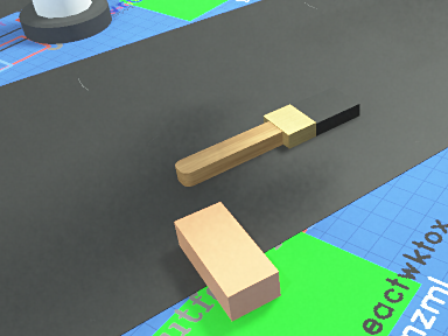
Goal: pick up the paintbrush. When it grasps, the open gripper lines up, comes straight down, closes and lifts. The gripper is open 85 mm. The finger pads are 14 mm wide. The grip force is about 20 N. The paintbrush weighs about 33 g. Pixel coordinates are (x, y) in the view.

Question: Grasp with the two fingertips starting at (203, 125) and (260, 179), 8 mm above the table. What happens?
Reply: It's held firmly, and lifts cleanly.
